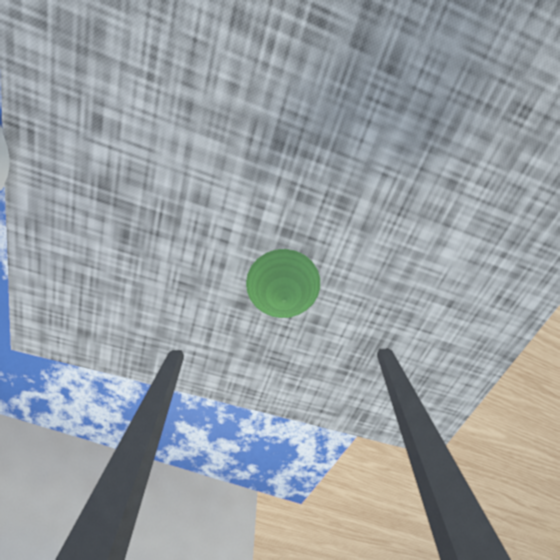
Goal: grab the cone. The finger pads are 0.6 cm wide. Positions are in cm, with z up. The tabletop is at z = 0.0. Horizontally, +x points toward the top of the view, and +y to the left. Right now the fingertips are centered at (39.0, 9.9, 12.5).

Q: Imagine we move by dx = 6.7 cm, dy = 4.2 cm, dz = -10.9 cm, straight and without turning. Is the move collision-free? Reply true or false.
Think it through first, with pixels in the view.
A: Path of the gripper's tip: (280, 352) to (227, 198)
Height above the table: 12.5 cm to 1.6 cm
Nothing is in the way.
Answer: true

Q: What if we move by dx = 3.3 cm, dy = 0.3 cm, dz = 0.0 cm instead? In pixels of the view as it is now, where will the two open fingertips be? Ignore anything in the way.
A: (166, 293) and (381, 291)

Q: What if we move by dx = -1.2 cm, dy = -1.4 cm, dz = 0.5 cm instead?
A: (209, 379) and (405, 377)

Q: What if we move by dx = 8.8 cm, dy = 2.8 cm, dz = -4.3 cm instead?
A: (137, 166) and (319, 165)
